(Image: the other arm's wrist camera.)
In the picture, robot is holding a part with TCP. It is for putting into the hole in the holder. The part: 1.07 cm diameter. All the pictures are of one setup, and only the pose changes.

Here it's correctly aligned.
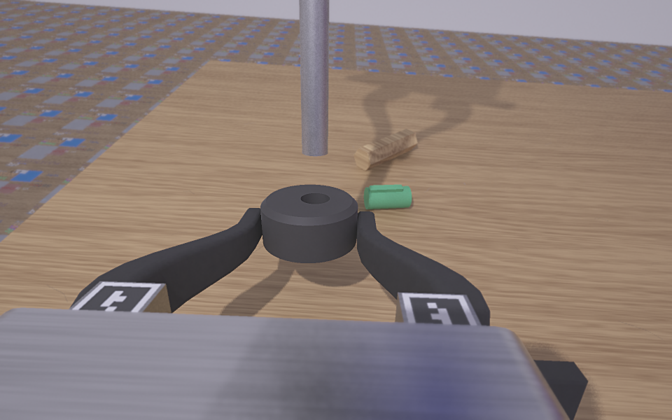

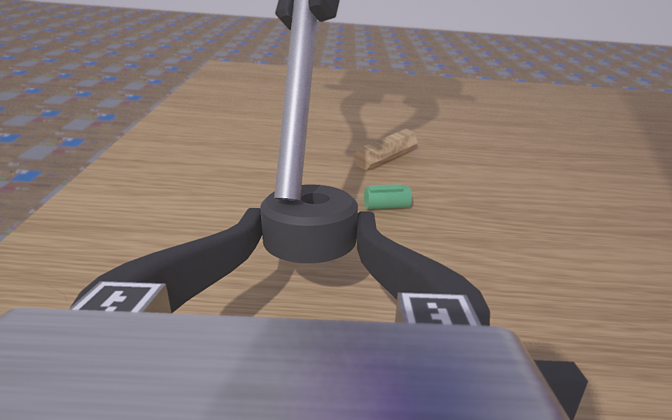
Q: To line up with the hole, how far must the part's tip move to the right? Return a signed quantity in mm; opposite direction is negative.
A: 12
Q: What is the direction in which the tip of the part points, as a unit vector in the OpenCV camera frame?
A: [-0.09, 0.99, -0.07]
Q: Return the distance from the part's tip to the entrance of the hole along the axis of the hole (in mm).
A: 3

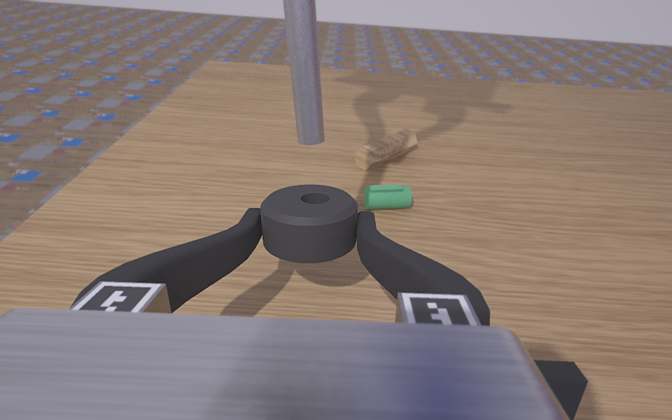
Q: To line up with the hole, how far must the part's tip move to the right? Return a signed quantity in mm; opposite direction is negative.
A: 1
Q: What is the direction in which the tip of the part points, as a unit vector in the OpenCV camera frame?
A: [0.05, 0.87, 0.49]
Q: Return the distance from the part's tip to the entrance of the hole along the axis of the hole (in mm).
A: 26

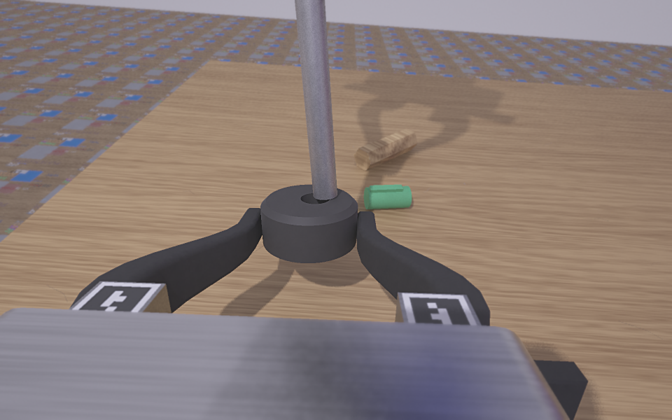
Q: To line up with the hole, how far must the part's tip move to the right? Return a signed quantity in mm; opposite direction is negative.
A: -4
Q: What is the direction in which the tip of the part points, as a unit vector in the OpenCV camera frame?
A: [0.06, 0.90, 0.43]
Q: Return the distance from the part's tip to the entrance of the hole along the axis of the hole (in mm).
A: 1

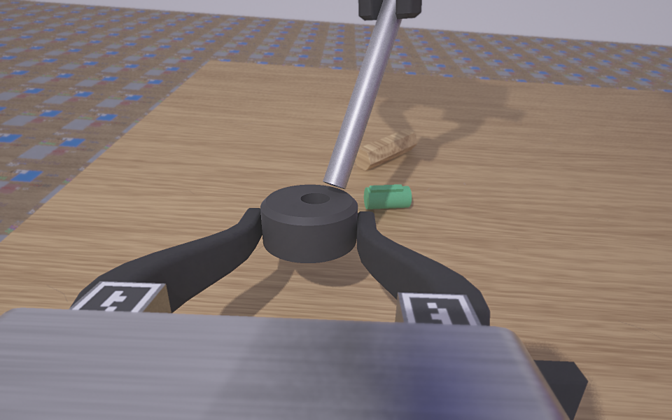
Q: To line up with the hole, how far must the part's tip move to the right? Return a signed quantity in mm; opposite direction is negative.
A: -8
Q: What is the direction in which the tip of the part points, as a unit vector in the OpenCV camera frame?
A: [-0.32, 0.95, 0.00]
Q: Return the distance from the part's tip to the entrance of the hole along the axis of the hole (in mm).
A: 4

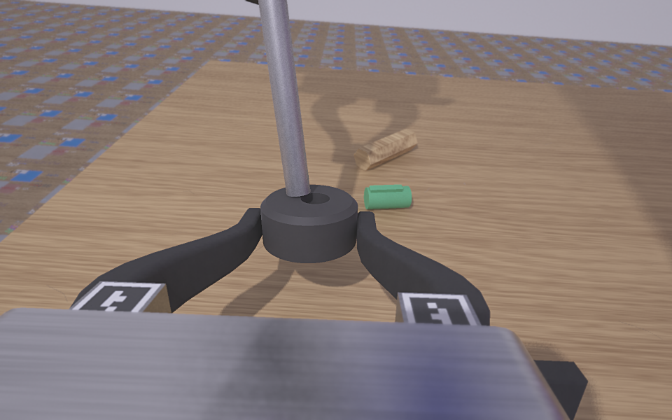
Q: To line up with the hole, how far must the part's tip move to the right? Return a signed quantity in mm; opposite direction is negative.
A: 7
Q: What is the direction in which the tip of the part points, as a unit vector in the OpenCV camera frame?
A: [0.09, 0.94, 0.34]
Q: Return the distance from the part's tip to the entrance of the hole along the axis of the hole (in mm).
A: 1

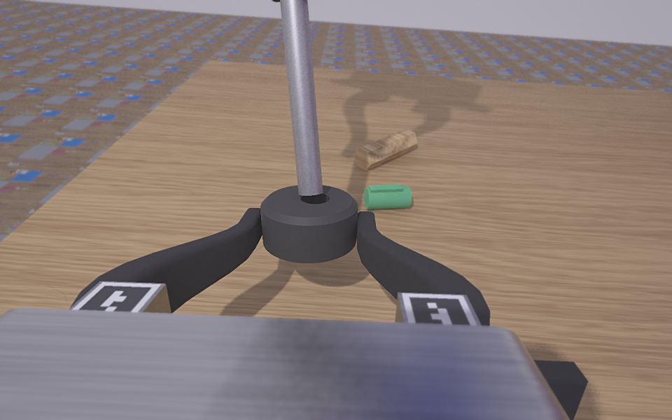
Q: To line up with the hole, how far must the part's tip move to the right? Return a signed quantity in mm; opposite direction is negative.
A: 2
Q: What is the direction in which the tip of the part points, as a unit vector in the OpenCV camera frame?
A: [0.07, 0.97, 0.24]
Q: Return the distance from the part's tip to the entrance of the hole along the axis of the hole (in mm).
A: 2
